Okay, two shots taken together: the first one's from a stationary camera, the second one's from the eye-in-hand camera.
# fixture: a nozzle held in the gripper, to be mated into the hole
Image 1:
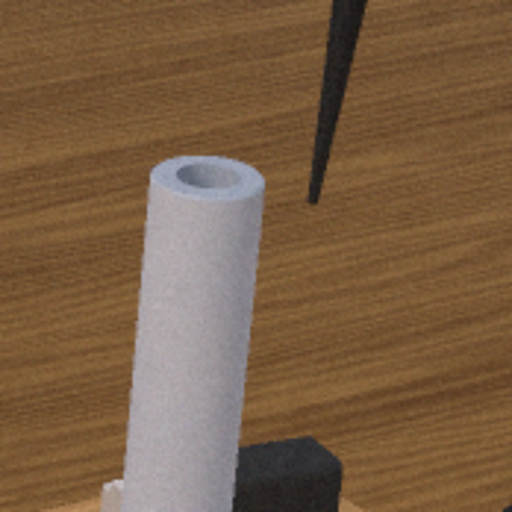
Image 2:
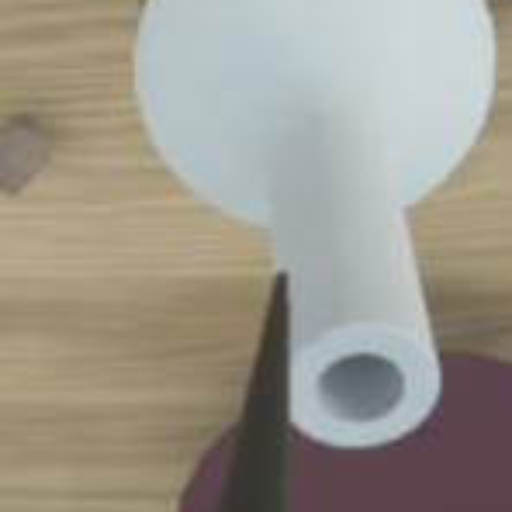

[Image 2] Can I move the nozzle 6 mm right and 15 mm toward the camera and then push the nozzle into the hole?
No. That move goes the wrong way. Tilt the nozzle's tail end 5° right, pivoting on its leading end. Shift the nozzle 6 mm right and 15 mm away from the camera. Then guide it straight in.
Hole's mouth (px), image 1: (208, 176)
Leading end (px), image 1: (312, 203)
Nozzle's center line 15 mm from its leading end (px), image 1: (332, 96)
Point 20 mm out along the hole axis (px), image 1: (221, 36)
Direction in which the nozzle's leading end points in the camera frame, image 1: [-0.12, 0.86, 0.50]
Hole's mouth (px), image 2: (360, 388)
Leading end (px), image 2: (282, 277)
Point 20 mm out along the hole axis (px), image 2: (377, 507)
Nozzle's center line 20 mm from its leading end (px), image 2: (268, 391)
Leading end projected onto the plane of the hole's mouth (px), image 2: (282, 276)
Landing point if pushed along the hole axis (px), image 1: (312, 204)
